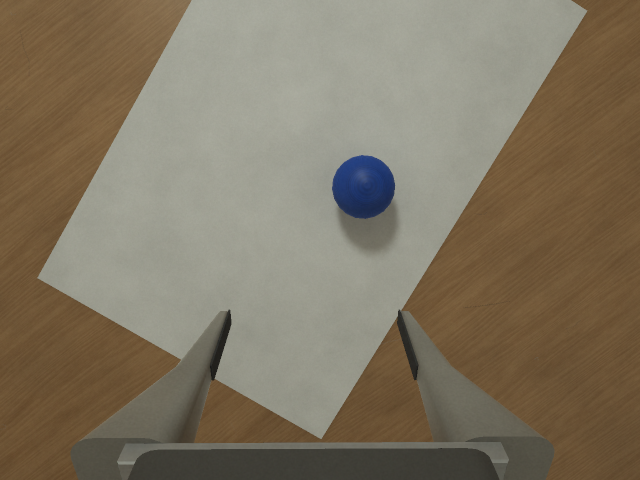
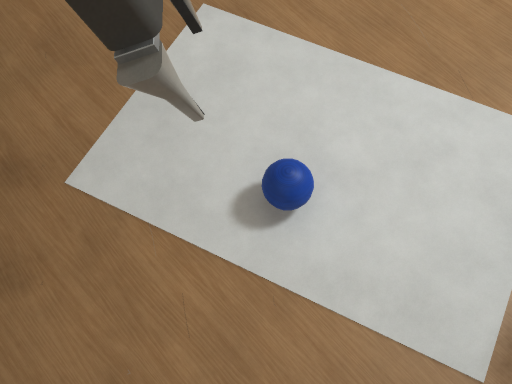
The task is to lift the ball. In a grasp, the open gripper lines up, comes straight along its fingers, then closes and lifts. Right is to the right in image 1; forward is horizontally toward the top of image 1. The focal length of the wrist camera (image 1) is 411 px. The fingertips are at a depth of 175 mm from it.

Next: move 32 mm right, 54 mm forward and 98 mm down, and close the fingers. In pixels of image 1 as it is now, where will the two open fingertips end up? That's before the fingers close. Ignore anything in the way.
(309, 195) and (418, 195)

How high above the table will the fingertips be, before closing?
24 mm

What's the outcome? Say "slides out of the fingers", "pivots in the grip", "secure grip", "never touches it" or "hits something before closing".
secure grip

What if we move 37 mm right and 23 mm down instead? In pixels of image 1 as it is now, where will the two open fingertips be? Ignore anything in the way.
(316, 303) and (463, 303)

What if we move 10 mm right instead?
(254, 316) and (420, 316)
